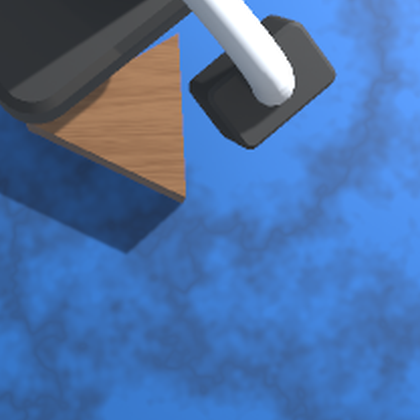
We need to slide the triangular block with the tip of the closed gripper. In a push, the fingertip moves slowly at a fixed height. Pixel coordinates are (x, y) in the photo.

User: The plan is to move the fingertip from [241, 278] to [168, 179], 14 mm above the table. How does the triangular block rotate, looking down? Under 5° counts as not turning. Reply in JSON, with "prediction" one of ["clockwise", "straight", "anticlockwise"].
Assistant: {"prediction": "straight"}
